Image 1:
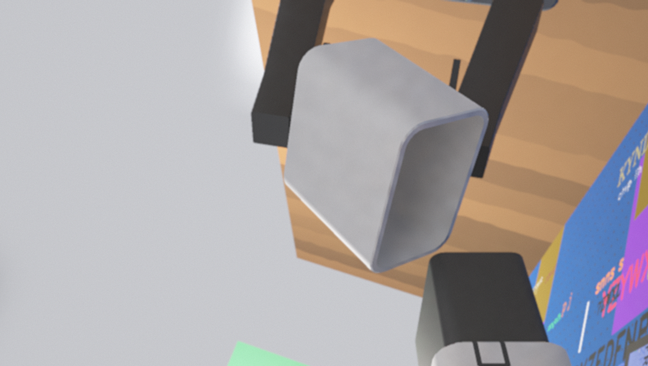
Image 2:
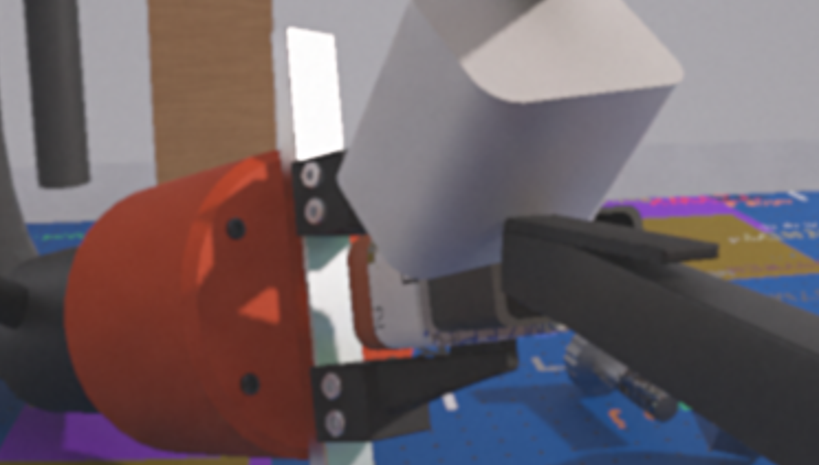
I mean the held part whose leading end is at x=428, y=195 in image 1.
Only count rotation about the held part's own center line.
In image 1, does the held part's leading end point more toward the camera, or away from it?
Toward

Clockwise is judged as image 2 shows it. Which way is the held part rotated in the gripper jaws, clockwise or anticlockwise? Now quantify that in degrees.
9.0° anticlockwise
